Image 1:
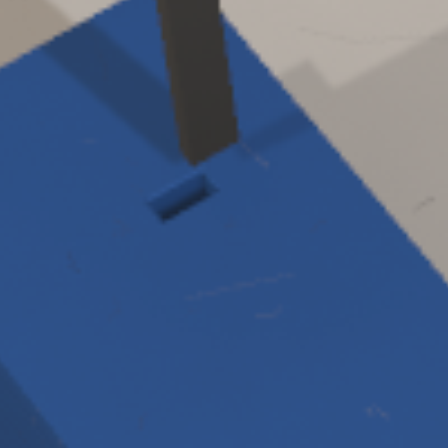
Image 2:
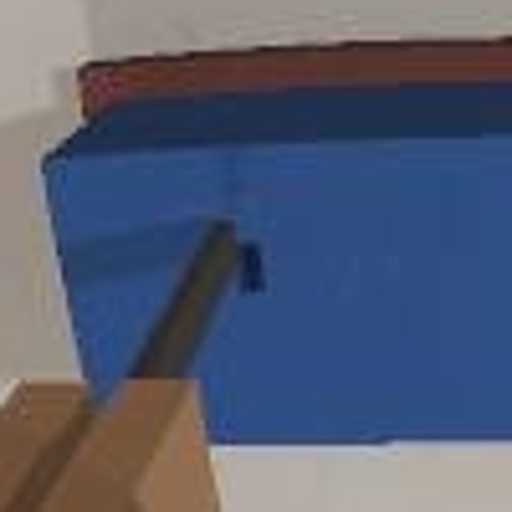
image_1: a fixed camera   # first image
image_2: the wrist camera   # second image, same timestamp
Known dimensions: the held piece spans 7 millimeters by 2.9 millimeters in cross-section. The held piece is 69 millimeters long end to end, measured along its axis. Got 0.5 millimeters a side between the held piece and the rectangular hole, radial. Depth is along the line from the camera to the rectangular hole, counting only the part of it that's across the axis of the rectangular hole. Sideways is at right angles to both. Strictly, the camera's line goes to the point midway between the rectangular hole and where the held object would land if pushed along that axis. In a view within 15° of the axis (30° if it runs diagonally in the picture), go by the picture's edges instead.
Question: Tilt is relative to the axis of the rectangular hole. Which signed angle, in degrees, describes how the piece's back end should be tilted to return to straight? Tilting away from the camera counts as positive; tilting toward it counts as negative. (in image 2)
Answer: +2°
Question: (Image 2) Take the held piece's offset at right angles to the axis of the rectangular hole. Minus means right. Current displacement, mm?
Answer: 5 mm
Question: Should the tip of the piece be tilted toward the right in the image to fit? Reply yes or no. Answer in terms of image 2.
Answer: yes
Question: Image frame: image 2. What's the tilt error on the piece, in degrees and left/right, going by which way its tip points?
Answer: 2° left
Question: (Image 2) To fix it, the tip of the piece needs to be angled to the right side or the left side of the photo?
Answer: It needs to be angled to the right side.
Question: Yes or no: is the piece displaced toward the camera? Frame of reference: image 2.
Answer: Yes
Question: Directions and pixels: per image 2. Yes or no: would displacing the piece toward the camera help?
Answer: No
